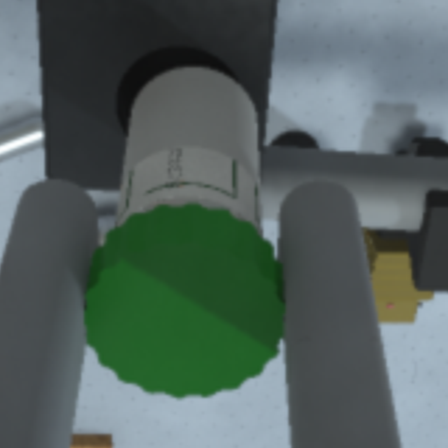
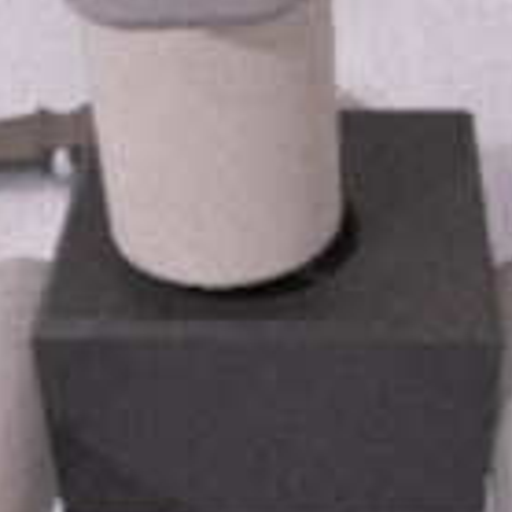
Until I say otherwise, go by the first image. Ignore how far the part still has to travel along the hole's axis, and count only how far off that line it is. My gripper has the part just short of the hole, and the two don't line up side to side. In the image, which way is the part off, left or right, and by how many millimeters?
Right, 3.0 mm
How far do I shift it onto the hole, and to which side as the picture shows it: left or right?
3.0 mm to the left
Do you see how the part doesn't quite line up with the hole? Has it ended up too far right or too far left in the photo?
It's ended up too far right.
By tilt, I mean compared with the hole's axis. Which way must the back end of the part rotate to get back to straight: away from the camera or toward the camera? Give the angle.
Toward the camera, 2°
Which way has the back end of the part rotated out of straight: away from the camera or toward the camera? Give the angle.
Away from the camera, 2°
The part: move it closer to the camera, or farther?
Closer
